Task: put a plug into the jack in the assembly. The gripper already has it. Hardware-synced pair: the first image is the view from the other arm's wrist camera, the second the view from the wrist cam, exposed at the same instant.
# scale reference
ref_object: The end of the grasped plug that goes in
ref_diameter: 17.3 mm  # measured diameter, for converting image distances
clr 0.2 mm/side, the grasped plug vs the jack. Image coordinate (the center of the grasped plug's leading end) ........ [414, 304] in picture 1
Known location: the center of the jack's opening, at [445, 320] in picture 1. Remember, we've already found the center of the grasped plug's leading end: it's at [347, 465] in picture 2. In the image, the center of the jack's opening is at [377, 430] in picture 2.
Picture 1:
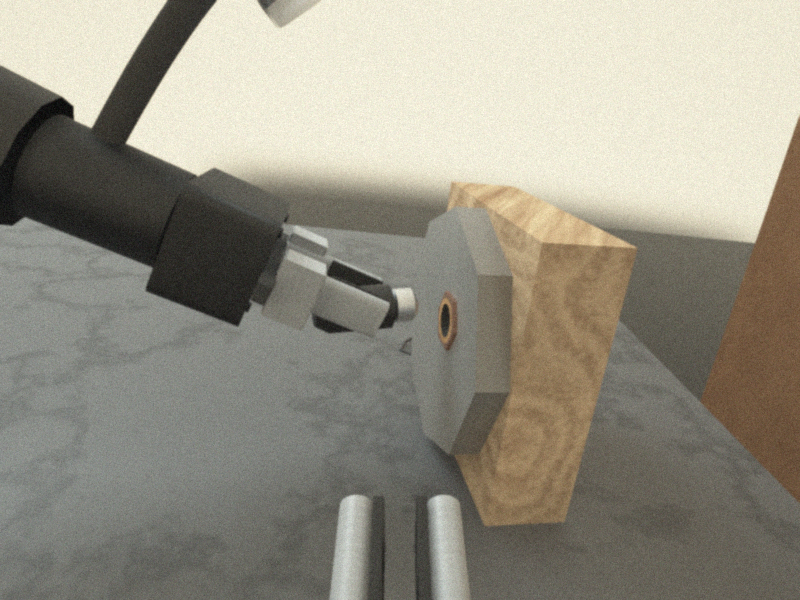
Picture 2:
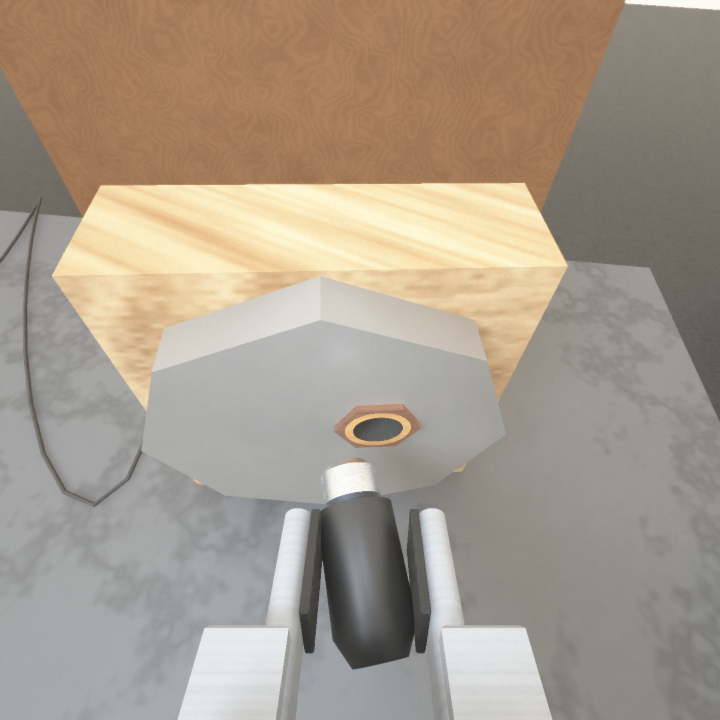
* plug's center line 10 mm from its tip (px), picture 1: [396, 305]
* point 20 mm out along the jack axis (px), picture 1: [406, 319]
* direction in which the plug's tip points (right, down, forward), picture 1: [0.95, -0.07, 0.29]
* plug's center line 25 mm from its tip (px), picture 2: [361, 547]
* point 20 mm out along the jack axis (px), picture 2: [383, 485]
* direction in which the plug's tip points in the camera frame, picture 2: [-0.19, -0.82, 0.55]
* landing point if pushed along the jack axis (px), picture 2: [345, 426]
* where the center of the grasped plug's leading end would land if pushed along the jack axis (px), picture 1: [440, 305]
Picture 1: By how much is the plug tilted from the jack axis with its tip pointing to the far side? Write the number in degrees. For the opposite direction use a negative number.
5
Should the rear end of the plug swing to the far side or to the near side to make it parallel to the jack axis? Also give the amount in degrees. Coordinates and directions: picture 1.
5 degrees to the far side
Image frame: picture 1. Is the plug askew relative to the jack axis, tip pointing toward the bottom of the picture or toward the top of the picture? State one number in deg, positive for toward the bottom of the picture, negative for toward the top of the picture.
-6
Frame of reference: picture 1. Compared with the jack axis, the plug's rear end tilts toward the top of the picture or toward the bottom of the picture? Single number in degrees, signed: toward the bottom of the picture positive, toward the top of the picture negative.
6
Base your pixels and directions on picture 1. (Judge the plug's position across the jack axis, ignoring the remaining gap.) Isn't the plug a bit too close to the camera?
No
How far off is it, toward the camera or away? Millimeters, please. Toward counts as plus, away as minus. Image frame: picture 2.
+5 mm
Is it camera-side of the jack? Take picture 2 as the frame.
Yes.
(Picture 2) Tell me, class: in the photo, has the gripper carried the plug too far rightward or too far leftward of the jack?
It has carried it too far leftward.
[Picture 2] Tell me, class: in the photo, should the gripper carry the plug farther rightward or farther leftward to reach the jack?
It should carry it farther rightward.
